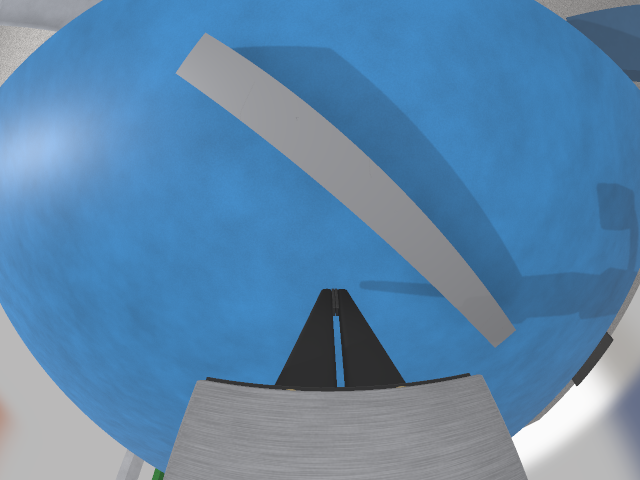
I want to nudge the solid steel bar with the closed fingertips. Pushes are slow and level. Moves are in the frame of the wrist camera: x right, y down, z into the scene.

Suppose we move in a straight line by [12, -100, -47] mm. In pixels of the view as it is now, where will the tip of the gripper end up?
[366, 77]

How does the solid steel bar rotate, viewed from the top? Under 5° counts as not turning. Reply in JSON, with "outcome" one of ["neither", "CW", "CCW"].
{"outcome": "CW"}

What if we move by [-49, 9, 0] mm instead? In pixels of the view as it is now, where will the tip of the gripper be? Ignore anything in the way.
[248, 306]
